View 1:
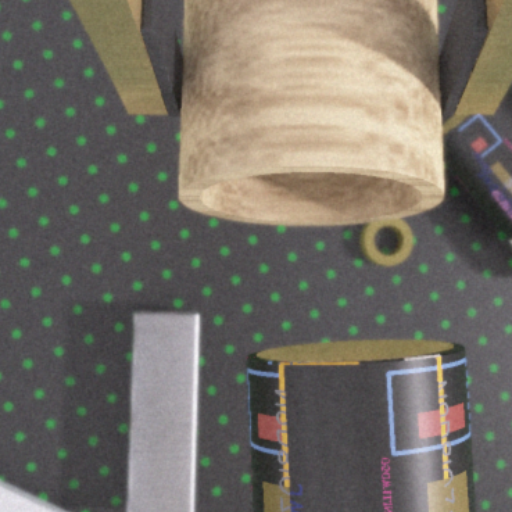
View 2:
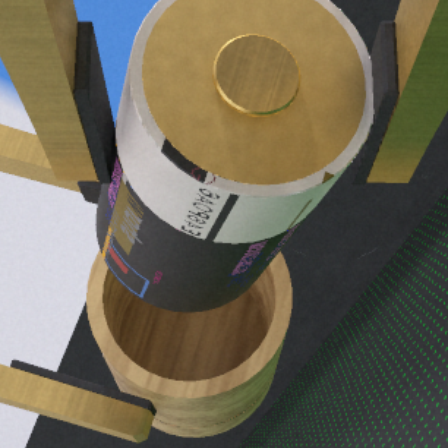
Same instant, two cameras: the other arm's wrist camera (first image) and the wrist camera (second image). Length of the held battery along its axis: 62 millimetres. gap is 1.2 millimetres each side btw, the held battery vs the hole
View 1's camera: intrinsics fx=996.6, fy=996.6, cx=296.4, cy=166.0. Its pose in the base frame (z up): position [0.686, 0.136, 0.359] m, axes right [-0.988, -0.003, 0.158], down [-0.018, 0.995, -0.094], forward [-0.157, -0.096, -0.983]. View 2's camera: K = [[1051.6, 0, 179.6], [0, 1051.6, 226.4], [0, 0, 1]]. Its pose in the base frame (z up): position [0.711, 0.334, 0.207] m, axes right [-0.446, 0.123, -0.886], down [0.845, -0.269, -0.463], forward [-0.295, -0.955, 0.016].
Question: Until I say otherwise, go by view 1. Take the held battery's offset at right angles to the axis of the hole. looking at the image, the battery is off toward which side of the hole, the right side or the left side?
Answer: the right side

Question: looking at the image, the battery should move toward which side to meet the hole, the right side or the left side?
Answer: the left side

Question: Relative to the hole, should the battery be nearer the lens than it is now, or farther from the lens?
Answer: Farther

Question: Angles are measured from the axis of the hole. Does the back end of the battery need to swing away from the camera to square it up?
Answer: No

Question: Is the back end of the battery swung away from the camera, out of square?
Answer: Yes

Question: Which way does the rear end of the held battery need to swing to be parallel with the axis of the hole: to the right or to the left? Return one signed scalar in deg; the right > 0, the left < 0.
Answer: -3

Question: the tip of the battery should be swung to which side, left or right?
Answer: right
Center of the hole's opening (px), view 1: [311, 199]
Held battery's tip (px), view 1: [354, 349]
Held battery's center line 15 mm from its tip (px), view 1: [360, 450]
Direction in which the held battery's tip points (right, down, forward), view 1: [-0.05, -0.99, 0.09]
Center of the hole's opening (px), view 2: [189, 295]
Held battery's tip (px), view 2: [184, 226]
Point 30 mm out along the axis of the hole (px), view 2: [185, 251]
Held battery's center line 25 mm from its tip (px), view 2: [208, 177]
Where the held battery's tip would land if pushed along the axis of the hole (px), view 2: [187, 262]
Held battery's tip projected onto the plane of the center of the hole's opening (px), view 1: [352, 196]
